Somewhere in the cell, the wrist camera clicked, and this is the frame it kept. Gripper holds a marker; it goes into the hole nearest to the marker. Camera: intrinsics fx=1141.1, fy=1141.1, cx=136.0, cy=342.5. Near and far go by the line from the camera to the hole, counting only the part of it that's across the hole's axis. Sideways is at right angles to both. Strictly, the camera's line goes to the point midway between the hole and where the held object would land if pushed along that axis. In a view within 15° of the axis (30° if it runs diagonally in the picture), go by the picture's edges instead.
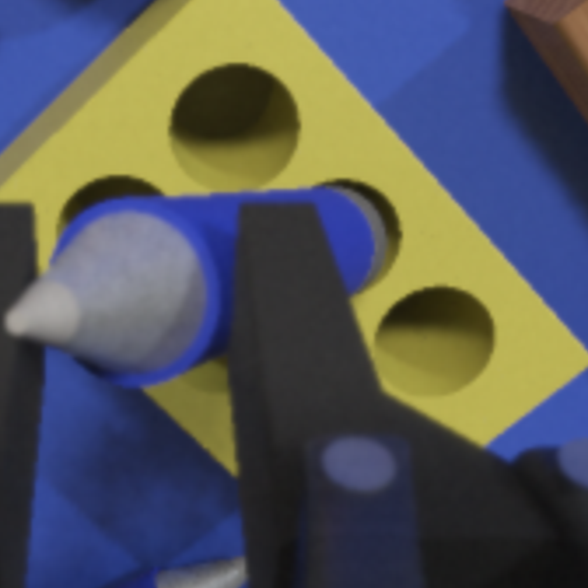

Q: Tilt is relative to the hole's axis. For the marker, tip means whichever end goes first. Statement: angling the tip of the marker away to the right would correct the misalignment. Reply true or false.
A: false
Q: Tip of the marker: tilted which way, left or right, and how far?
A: 14° to the right
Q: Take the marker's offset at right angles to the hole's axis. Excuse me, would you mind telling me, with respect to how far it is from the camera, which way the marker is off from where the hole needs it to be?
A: Too near the camera
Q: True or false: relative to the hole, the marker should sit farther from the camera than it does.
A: True
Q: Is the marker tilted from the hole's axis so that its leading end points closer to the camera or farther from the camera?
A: Farther
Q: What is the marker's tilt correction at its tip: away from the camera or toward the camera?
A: The tip needs 24° toward the camera.
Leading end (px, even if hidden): (330, 243)
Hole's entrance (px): (338, 240)
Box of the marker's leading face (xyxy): [281, 192, 380, 294]
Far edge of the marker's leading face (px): (348, 291)
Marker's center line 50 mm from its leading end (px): (224, 270)
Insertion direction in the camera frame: [0.00, -0.39, 0.92]
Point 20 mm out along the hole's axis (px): (361, 284)
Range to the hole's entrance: 18.4 cm
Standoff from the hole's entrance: 3.7 mm
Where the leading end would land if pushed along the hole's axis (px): (326, 236)
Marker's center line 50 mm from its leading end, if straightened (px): (398, 380)
